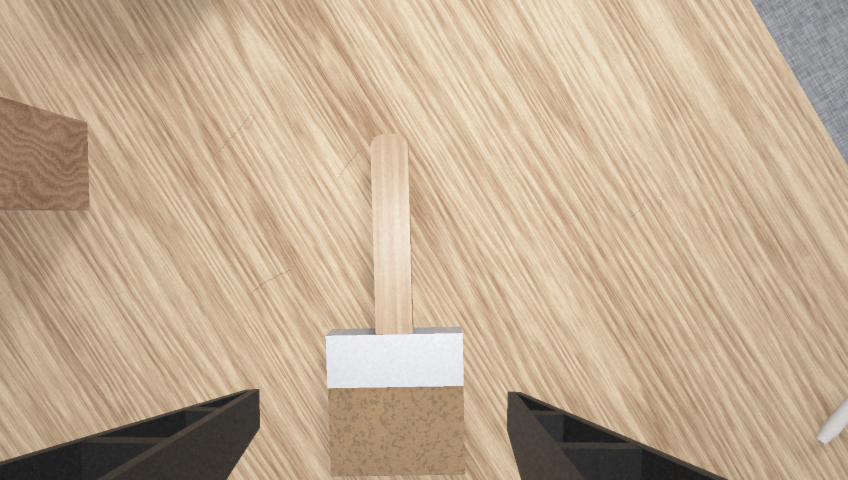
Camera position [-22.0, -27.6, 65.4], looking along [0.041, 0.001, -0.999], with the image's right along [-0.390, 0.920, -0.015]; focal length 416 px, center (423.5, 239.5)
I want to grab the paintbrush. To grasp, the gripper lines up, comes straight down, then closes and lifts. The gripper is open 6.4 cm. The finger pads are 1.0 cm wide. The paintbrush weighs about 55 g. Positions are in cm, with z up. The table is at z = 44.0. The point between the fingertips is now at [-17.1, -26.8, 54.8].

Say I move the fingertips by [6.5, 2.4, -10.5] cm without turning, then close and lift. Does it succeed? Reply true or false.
false
